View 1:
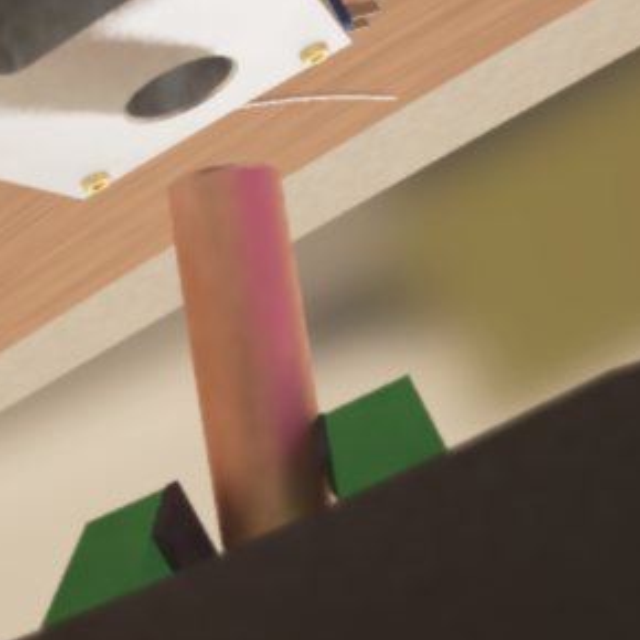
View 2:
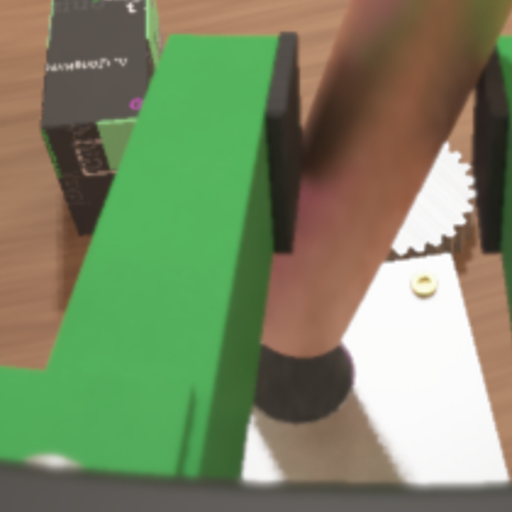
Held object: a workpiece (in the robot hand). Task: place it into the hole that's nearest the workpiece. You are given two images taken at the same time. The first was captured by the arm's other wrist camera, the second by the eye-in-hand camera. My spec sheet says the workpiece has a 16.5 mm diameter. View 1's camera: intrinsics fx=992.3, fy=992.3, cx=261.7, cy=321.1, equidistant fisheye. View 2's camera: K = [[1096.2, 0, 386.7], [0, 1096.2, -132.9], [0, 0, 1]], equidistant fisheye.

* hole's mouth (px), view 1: [181, 90]
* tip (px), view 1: [222, 176]
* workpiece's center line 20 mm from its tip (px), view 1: [244, 314]
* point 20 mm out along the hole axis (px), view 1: [240, 212]
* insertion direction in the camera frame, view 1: [-0.43, -0.89, 0.13]
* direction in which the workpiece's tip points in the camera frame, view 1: [-0.16, -0.99, 0.07]
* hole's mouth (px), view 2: [298, 373]
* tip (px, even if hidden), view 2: [295, 312]
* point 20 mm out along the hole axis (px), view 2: [288, 310]
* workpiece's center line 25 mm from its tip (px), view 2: [336, 218]
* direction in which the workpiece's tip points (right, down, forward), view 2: [-0.28, 0.79, 0.55]
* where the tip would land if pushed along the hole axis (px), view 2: [301, 353]
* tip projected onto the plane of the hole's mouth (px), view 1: [185, 99]
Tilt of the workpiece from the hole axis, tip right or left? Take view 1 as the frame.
right
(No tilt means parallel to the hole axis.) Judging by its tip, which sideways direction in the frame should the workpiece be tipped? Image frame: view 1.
Left
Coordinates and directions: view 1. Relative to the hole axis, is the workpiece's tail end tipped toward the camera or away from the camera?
away
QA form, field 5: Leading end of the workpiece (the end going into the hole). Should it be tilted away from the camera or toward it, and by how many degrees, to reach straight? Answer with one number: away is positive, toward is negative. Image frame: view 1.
2.5°
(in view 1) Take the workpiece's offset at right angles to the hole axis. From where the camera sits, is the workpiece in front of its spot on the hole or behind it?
behind
